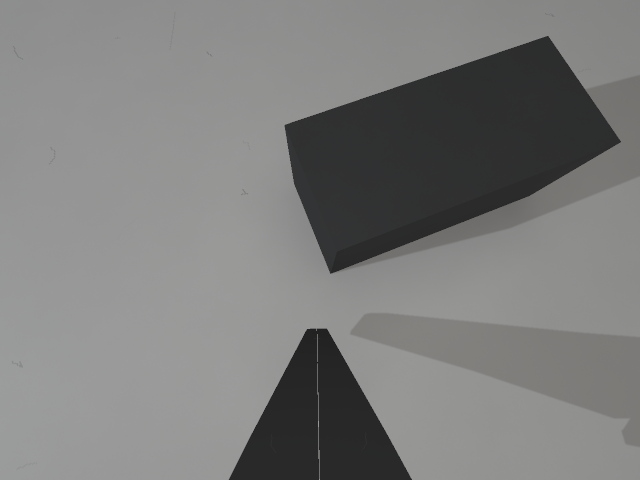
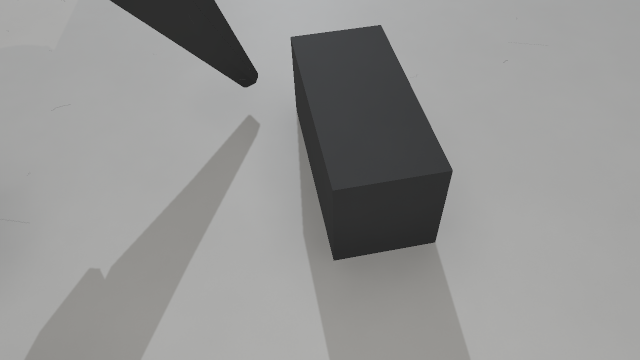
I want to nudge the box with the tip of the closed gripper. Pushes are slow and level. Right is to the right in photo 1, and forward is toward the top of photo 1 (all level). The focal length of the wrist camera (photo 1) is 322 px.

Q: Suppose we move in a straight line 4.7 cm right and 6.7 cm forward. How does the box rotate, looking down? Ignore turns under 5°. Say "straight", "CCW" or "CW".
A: CW
